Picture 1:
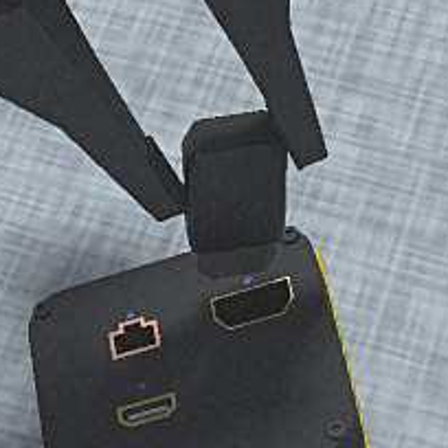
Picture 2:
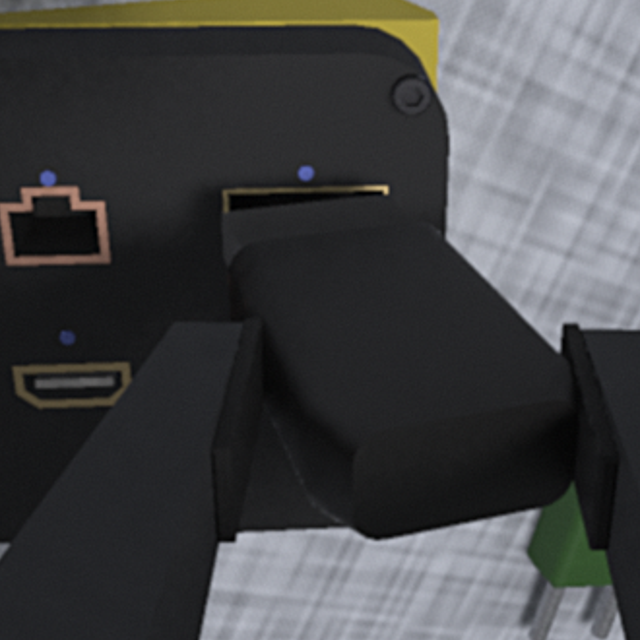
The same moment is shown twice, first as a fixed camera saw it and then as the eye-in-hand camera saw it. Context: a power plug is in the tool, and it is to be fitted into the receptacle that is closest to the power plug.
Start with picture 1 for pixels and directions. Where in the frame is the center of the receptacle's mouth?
[253, 304]

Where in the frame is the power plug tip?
[235, 261]

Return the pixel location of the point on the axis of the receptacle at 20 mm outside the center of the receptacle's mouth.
[235, 264]

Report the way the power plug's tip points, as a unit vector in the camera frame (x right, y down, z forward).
[0.10, 0.54, 0.84]

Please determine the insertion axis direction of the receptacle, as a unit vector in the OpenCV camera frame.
[0.33, 0.48, 0.81]

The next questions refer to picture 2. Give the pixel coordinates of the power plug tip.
[306, 240]

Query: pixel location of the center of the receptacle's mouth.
[306, 227]

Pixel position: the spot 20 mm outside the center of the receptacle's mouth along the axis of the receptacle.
[311, 289]

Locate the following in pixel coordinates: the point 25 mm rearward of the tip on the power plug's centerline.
[368, 328]

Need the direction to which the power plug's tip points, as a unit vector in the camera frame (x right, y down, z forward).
[-0.32, -0.41, 0.86]

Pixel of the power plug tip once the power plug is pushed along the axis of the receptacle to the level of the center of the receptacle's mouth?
[302, 196]

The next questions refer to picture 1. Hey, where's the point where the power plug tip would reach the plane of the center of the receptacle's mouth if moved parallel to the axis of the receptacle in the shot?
[248, 292]

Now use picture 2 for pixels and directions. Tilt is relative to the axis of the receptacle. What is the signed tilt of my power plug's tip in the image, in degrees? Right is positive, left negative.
-14°

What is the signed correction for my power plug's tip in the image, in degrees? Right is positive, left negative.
14°

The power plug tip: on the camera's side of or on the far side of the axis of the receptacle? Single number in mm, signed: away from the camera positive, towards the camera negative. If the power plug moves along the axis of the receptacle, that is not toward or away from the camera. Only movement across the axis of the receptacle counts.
-4.6
